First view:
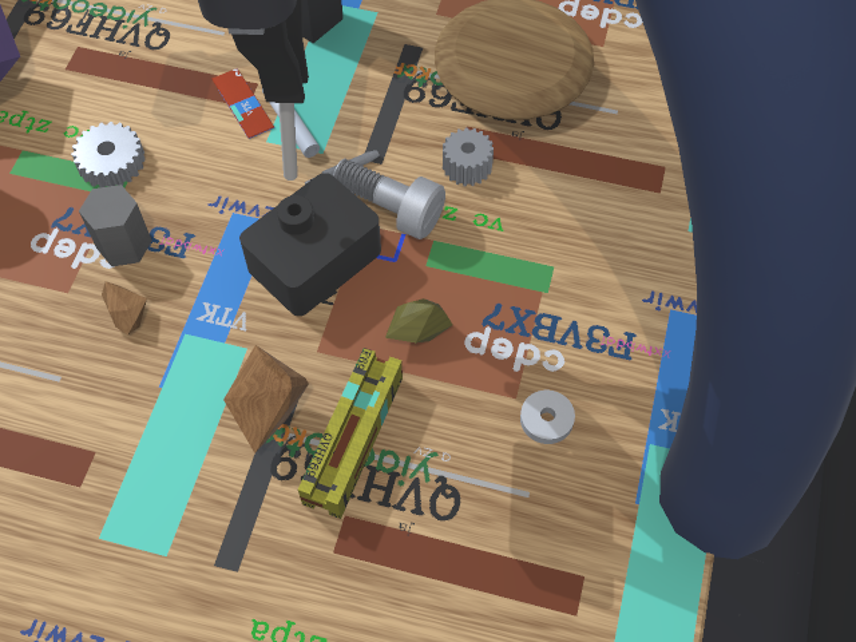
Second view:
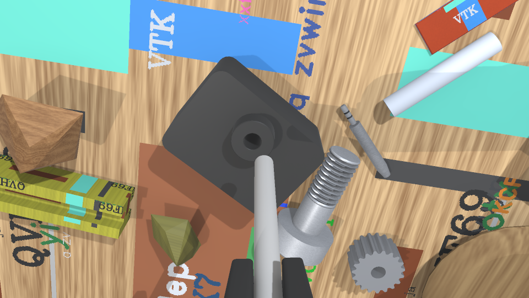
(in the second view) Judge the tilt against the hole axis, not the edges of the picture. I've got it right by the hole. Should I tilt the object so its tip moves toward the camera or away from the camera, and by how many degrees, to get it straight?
Tip away from the camera, 4°
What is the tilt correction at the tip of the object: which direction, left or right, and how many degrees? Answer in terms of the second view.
Right, 3°
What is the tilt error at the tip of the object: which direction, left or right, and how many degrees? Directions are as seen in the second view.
Left, 3°
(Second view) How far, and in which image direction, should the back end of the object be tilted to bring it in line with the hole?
3° to the left
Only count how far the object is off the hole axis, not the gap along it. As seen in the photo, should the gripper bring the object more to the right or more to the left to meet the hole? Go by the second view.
It should bring it more to the left.
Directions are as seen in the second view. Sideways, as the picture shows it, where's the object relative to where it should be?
Too far right
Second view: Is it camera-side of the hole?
Yes.
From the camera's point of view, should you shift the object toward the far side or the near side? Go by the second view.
The far side
